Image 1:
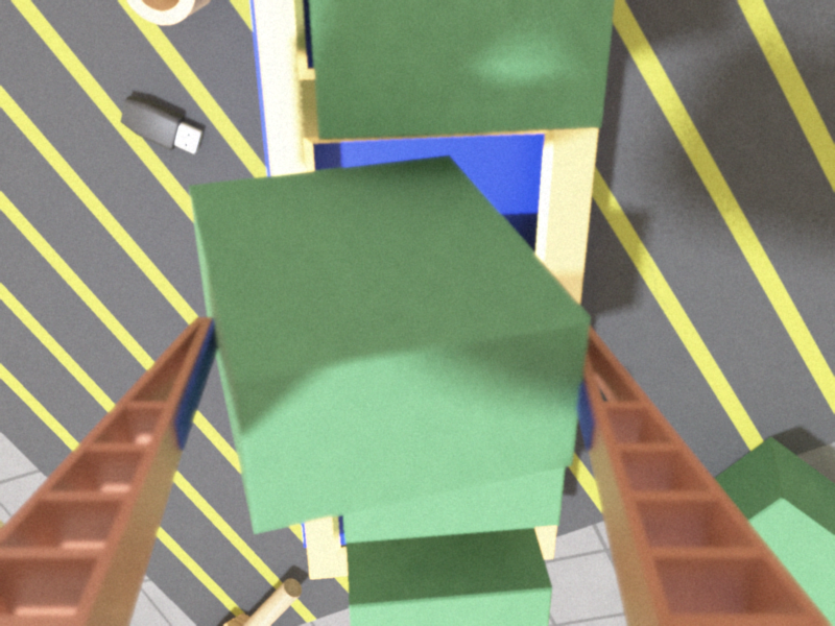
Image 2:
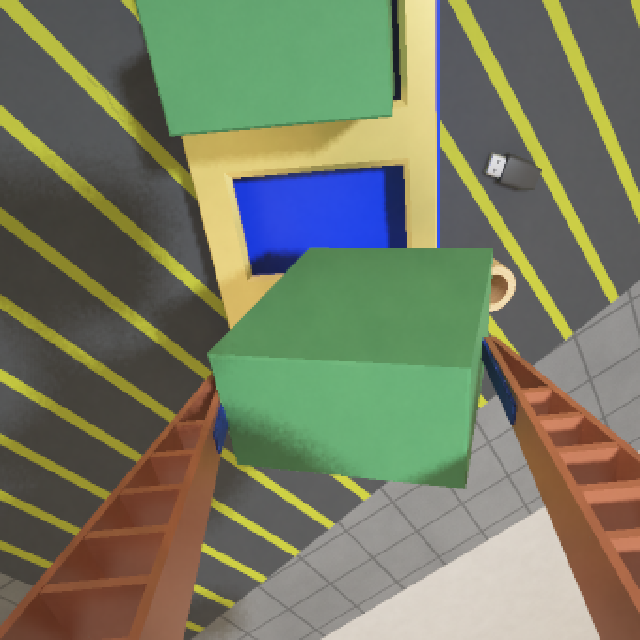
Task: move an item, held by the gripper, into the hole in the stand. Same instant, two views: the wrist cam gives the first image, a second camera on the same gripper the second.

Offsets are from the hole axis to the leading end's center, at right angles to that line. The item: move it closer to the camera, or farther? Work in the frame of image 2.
Closer

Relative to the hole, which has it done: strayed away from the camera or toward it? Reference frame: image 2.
away

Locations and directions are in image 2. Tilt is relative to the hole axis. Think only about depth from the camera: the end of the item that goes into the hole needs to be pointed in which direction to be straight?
Away from the camera

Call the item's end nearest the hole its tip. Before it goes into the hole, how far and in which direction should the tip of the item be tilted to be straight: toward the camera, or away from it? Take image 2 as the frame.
2° away from the camera

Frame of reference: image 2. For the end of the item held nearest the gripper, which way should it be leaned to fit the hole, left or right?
right

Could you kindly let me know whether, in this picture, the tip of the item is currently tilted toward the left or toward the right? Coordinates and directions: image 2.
The tip is tilted toward the right.

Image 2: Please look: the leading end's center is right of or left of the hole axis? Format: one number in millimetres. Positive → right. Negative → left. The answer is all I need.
29.3

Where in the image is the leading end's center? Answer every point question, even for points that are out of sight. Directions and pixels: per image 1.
[326, 233]

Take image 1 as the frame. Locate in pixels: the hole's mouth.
[430, 203]

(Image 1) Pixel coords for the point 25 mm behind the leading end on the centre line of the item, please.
[354, 290]

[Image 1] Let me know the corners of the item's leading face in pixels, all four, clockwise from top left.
[191, 186], [445, 156], [443, 274], [209, 310]

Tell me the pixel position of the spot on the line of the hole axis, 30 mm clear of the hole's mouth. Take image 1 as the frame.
[445, 257]

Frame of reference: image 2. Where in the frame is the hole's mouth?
[322, 224]

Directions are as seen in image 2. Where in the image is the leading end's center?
[400, 296]

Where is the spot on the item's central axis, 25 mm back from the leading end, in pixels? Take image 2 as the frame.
[382, 332]

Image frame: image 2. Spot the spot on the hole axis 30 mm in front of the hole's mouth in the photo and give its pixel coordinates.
[311, 253]

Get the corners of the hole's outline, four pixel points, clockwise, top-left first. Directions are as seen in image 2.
[230, 178], [403, 165], [407, 267], [251, 276]

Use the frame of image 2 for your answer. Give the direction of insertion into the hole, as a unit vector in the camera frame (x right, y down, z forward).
[0.05, -0.61, 0.79]

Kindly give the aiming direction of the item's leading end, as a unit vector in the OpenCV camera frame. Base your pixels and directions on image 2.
[0.24, -0.59, 0.77]

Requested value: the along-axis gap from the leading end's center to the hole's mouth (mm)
38.9 mm

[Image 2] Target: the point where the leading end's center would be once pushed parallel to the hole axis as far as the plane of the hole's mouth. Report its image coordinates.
[400, 253]

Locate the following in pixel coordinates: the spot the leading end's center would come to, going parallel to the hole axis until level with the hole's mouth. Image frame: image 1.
[323, 164]
